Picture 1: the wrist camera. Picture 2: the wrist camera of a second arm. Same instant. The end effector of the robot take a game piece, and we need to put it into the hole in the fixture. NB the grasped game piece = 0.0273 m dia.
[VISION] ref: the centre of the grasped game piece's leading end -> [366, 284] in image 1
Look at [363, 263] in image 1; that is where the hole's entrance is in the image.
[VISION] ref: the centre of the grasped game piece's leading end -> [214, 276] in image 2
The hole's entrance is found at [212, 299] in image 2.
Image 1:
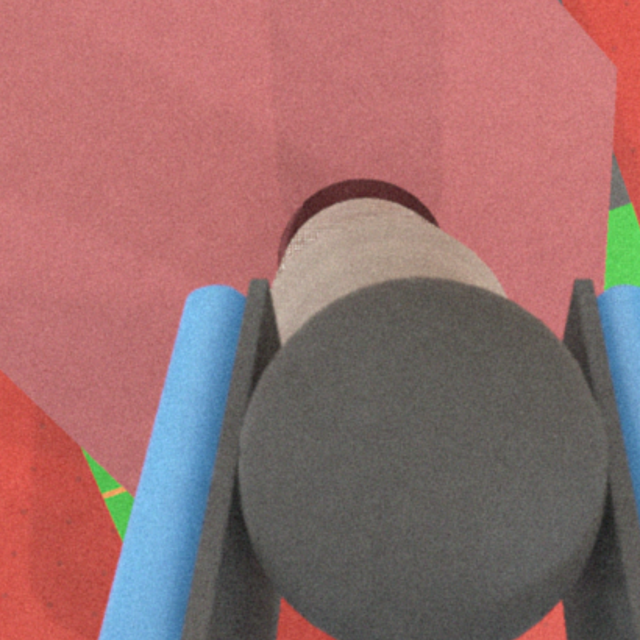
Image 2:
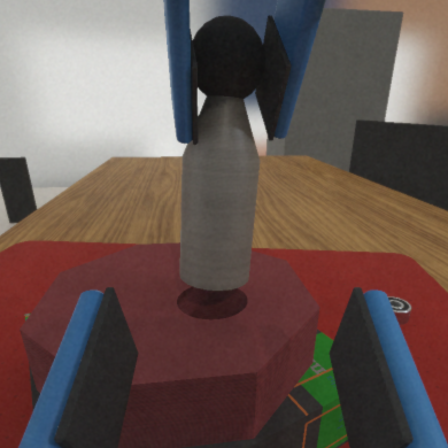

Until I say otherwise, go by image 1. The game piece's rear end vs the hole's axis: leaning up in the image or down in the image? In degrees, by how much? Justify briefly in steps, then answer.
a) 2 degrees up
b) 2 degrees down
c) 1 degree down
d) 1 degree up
Leading end at [366, 284]
50 mm back along its center line: [392, 364]
If it were straight, that would be at [356, 386]
The difference has a component of 20.6 px up in the image
At about 10.0 px/mm, that's 20.6 / 10.0 = 2.1 mm
Its rear end leans asin(2.1 / 50) = 2° that way, so its leading end points down in the image
Answer: a
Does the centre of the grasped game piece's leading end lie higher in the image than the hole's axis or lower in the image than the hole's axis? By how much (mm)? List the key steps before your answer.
Leading end at [366, 284], hole at [363, 263]
Gap along the axis ≈ 11.4 mm
Pushed straight in, it lands at [367, 271]
Its miss has a component of 8.2 px down in the image
Scale that way ≈ 5.77 px/mm
Offset = 8.2 / 5.77 = 1.4 mm
Answer: 1.4 mm lower
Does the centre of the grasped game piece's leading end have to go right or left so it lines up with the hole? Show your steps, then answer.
Leading end at [366, 284], hole at [363, 263]
Gap along the axis ≈ 11.4 mm
Pushed straight in, it lands at [367, 271]
Its miss has a component of 4.6 px right
Scale that way ≈ 5.86 px/mm
Offset = 4.6 / 5.86 = 0.8 mm
Answer: Left
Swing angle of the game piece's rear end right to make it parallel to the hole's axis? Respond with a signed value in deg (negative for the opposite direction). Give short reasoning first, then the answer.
Leading end at [366, 284]
50 mm back along its center line: [392, 364]
If it were straight, that would be at [356, 386]
The difference has a component of 36.4 px right
At about 10.28 px/mm, that's 36.4 / 10.28 = 3.5 mm
Its rear end leans asin(3.5 / 50) = 4° that way, so its leading end points left
Answer: -4
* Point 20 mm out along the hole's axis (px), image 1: [359, 286]
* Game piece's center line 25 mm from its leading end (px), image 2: [218, 214]
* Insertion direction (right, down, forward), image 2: [-0.01, 0.92, 0.40]
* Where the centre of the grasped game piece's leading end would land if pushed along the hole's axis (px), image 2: [214, 301]
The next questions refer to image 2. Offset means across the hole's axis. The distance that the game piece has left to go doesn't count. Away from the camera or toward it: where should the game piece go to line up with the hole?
Away from it
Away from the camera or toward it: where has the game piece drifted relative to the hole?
Toward it
